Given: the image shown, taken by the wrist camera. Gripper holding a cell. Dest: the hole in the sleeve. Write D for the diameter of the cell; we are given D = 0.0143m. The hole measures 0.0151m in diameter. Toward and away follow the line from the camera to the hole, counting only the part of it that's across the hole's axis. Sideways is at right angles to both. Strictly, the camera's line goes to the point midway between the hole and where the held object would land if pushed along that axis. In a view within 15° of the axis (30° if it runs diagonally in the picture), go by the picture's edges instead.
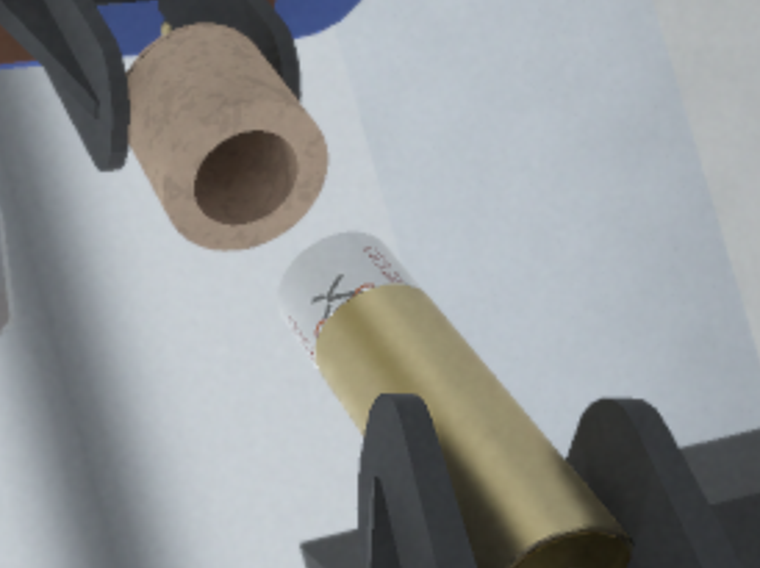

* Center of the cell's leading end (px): x=334, y=282
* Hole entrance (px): x=245, y=179
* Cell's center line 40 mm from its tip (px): x=505, y=511
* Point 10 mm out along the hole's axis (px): x=269, y=215
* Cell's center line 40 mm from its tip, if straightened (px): x=490, y=513
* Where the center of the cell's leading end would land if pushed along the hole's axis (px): x=238, y=139
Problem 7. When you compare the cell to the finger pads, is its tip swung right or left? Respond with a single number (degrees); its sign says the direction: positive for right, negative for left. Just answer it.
-15.5
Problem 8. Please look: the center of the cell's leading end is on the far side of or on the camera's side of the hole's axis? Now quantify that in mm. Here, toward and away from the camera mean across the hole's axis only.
Camera's side, 6.3 mm
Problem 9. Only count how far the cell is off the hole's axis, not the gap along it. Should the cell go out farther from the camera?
Yes
